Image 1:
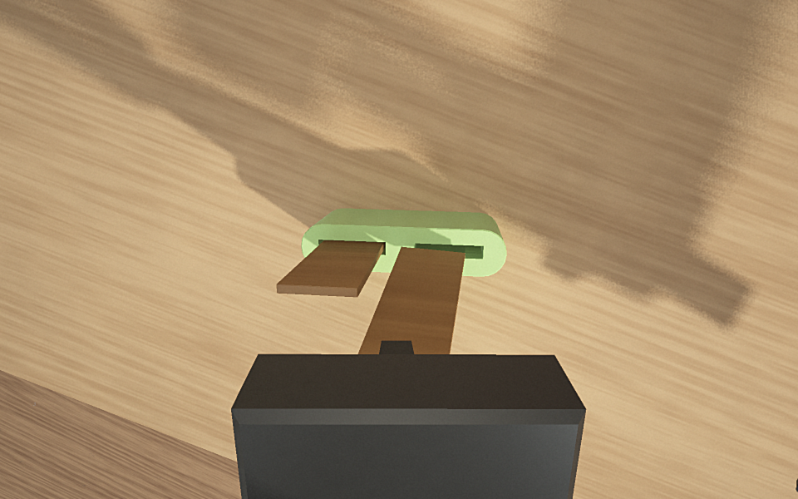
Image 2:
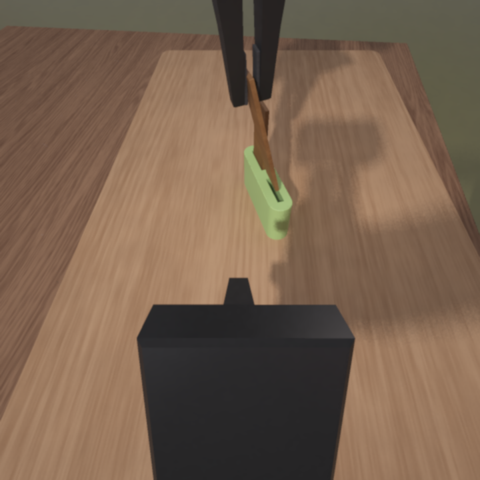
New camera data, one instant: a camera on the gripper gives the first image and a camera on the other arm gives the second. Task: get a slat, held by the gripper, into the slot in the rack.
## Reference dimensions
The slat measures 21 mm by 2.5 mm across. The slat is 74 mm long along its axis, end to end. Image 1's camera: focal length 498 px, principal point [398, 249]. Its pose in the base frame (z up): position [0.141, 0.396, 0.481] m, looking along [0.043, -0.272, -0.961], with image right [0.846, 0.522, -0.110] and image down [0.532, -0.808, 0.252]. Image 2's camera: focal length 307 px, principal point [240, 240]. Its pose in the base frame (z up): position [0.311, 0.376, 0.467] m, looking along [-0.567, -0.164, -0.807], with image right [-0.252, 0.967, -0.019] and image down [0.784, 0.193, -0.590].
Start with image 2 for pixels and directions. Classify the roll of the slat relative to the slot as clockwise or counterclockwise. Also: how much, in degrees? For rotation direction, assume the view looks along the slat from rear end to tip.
clockwise, 1.9°
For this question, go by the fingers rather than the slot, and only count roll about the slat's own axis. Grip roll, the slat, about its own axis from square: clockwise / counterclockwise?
clockwise
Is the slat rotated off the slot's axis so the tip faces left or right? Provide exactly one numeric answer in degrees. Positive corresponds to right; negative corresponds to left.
14.0
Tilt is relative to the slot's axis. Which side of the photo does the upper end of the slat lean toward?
The left.
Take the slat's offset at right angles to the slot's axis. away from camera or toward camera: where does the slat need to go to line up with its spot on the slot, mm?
toward camera, 4.6 mm
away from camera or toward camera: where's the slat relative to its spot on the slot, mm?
away from camera, 4.6 mm
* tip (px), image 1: [432, 252]
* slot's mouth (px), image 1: [448, 251]
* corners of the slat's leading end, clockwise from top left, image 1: [401, 246], [465, 252], [464, 259], [401, 252]
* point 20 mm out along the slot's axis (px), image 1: [447, 268]
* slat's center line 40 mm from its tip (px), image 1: [412, 325]
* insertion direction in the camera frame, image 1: [0.11, -0.25, 0.96]
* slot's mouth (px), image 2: [274, 189]
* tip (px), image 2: [272, 181]
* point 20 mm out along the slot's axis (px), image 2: [277, 166]
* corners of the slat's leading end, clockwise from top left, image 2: [266, 172], [269, 171], [279, 190], [275, 191]
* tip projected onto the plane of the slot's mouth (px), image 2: [272, 184]
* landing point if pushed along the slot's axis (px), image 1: [433, 250]
